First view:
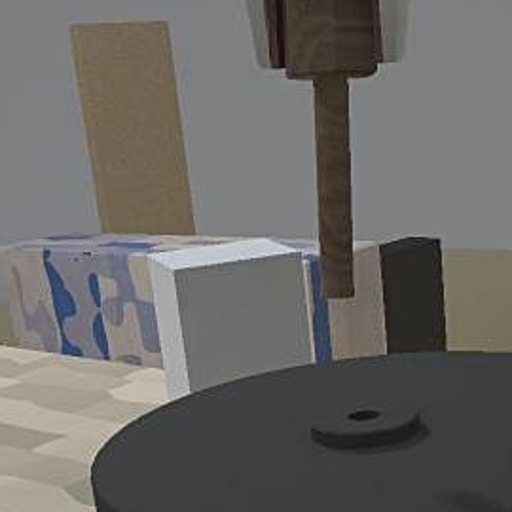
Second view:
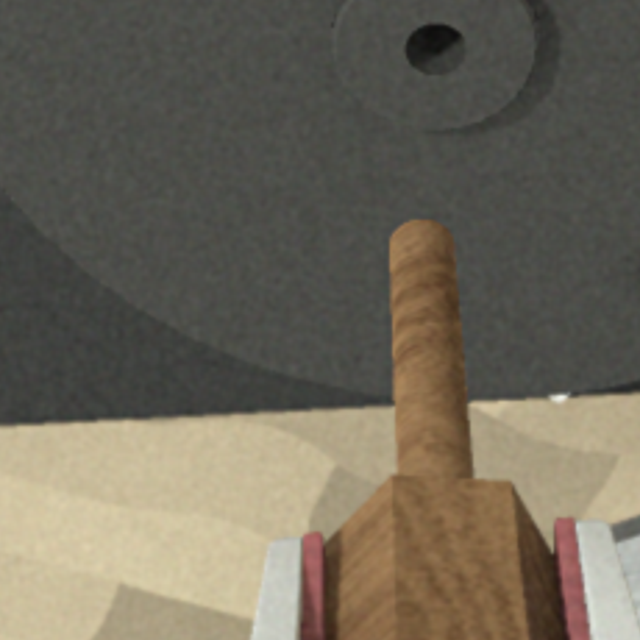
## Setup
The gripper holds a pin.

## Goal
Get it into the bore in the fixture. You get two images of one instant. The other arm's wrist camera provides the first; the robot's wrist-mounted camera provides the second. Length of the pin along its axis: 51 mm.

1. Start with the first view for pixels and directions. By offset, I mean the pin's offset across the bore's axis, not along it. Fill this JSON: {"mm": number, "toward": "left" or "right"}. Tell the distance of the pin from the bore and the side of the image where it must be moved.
{"mm": 2.6, "toward": "right"}
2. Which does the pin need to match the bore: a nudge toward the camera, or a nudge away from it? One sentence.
It needs a nudge away from the camera.
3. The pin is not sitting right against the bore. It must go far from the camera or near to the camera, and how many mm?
Far from the camera, by 4.1 mm.
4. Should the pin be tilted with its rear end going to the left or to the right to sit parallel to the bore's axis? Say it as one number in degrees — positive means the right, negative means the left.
-3
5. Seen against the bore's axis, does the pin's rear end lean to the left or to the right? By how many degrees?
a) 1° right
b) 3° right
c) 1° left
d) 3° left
b
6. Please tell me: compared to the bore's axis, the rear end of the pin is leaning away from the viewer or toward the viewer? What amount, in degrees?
Away, 3°
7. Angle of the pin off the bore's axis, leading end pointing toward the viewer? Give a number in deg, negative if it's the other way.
3
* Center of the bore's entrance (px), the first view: [364, 415]
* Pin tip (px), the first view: [337, 296]
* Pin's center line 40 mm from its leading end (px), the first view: [328, 22]
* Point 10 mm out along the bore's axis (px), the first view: [359, 357]
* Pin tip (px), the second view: [421, 245]
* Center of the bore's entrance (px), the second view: [436, 49]
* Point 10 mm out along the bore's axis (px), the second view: [436, 116]
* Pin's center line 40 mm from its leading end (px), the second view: [445, 635]
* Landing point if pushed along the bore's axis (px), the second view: [422, 93]
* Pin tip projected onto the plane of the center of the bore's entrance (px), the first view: [349, 424]
